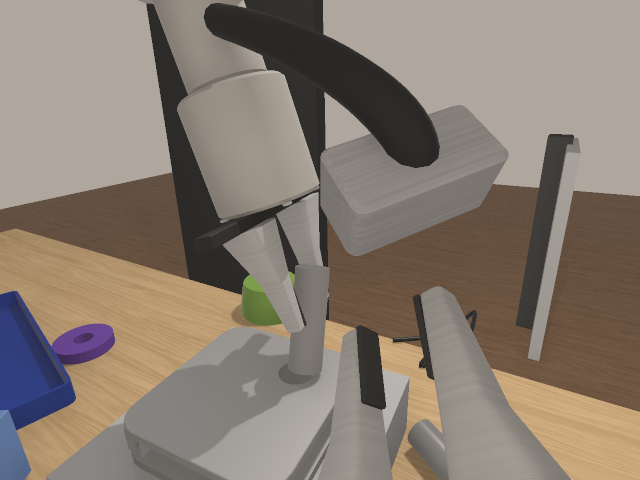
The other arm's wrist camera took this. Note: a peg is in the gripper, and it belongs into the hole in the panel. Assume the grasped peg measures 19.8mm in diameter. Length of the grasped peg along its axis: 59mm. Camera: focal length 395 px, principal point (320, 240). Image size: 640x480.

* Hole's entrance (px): (296, 372)
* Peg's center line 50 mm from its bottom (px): (311, 283)
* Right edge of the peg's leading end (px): (322, 369)
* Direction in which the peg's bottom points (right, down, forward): [-0.07, 1.00, 0.06]
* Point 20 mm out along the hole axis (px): (294, 343)
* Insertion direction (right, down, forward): [0.03, 0.94, 0.35]
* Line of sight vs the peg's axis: 69°
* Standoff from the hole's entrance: 4.2 mm
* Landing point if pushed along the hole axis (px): (305, 374)
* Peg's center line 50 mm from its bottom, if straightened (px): (301, 291)
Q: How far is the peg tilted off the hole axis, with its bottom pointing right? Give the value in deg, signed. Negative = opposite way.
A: -7
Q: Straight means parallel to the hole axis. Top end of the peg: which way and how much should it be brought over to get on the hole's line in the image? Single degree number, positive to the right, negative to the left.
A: -7°
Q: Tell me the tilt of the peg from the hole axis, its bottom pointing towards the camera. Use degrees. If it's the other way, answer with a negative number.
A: 16
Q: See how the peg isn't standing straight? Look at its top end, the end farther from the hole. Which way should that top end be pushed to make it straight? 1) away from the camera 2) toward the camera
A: 2
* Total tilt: 18°
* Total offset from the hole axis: 5.7 mm
